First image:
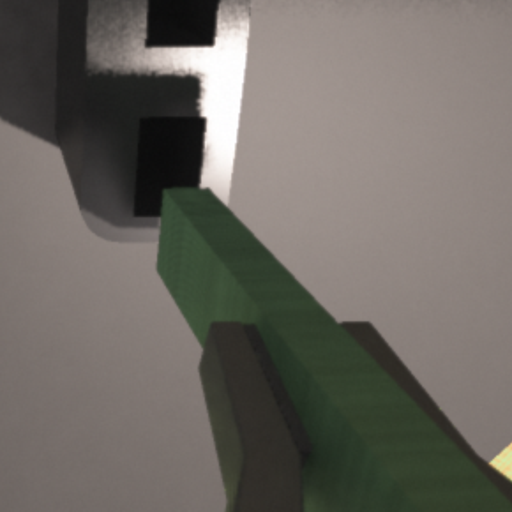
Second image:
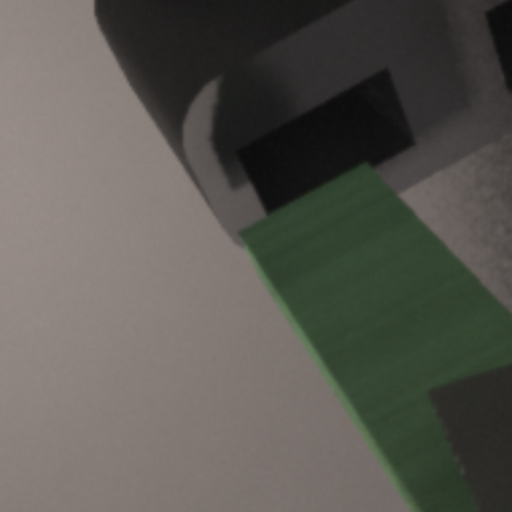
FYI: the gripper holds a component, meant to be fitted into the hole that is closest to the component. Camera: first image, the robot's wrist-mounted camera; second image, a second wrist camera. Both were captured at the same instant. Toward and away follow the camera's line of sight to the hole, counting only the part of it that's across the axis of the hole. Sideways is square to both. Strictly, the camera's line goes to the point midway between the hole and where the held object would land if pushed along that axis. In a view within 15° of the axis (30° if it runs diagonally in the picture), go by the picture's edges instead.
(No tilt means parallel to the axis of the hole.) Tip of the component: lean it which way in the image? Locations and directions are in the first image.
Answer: Right
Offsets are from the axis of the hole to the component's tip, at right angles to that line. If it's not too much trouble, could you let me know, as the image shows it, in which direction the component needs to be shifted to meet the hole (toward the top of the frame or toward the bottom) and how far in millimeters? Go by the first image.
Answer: Toward the top of the frame, 7.8 mm
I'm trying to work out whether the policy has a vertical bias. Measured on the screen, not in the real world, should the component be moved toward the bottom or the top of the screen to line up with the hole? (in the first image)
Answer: Top
